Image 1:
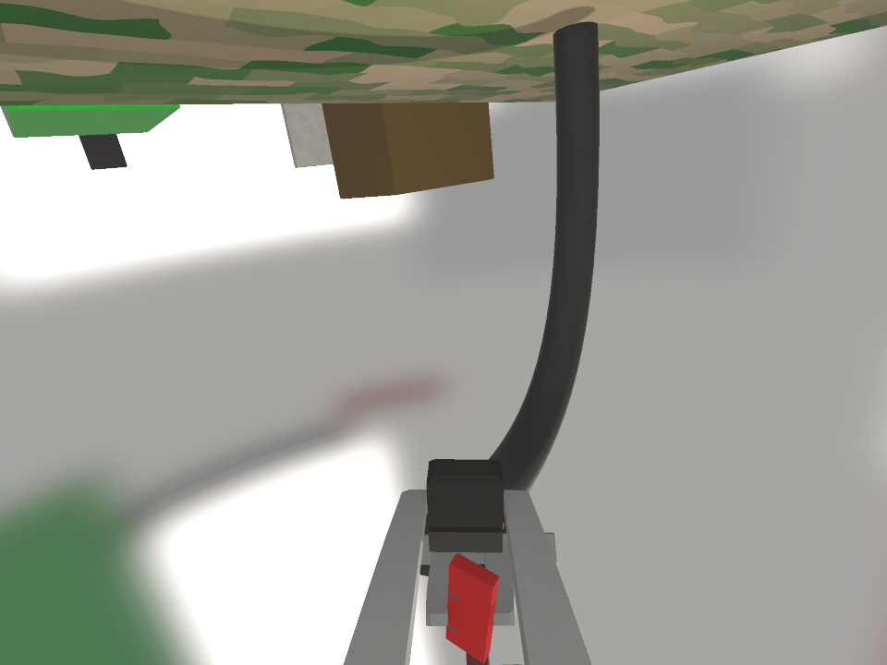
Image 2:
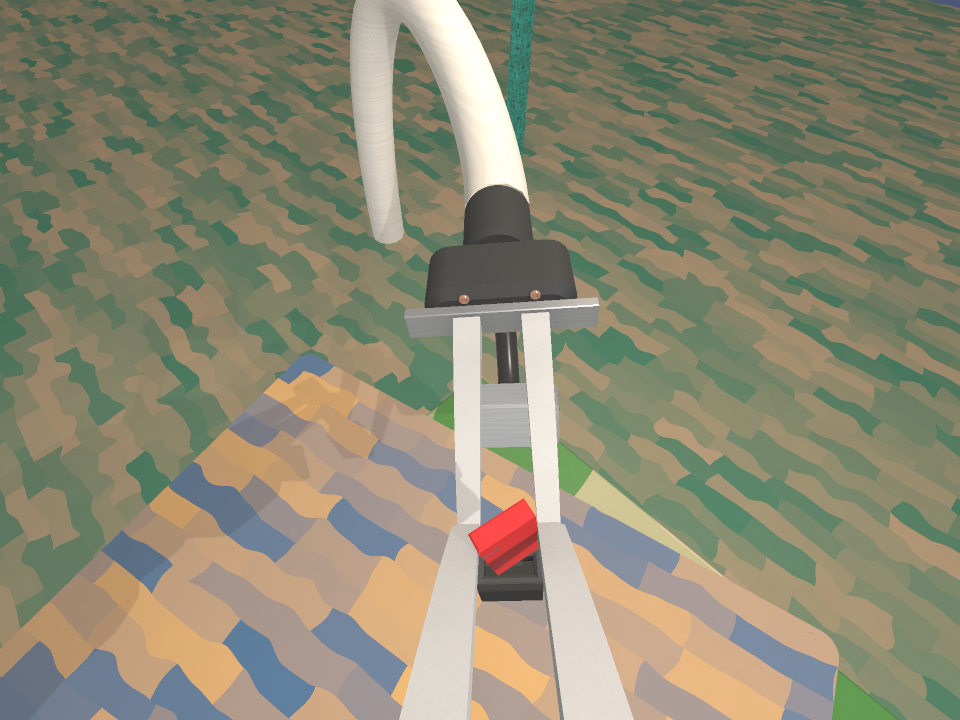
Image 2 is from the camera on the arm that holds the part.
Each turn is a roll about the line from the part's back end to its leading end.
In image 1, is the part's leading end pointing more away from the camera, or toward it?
Toward

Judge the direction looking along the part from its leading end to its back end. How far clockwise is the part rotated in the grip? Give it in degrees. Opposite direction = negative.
30

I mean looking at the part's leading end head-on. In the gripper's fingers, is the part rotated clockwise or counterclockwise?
Clockwise

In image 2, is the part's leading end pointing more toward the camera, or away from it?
Away

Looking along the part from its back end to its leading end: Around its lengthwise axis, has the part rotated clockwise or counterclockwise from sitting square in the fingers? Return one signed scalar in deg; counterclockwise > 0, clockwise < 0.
30

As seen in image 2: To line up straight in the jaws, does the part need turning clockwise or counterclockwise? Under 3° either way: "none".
Clockwise
